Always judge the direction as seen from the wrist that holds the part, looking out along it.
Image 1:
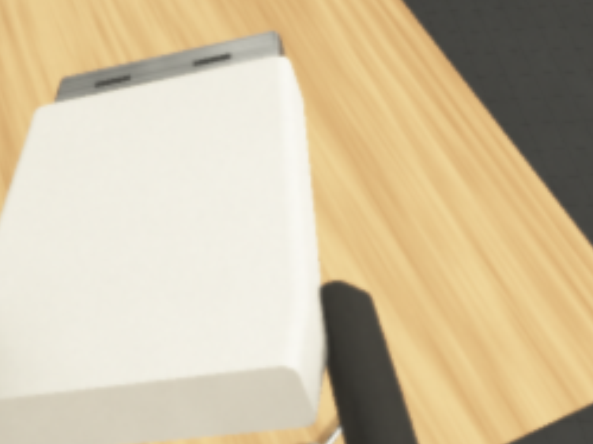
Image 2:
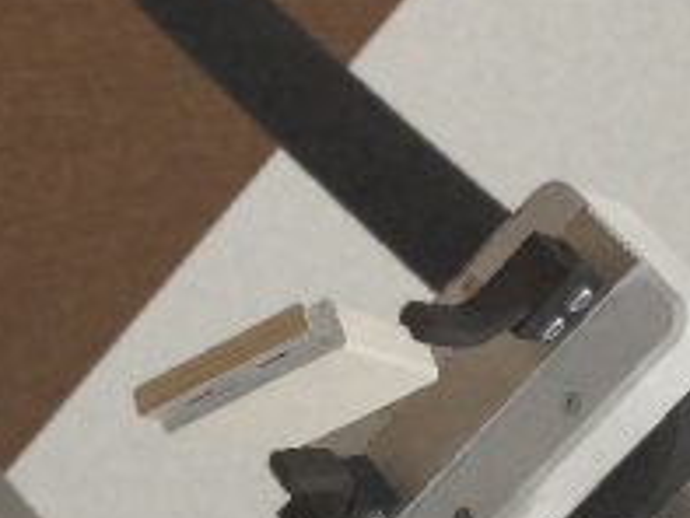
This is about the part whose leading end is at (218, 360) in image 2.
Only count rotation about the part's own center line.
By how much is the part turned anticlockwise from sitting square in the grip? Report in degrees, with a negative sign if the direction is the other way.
18
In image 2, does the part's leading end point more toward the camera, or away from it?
toward
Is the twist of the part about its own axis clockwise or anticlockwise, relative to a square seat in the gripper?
anticlockwise
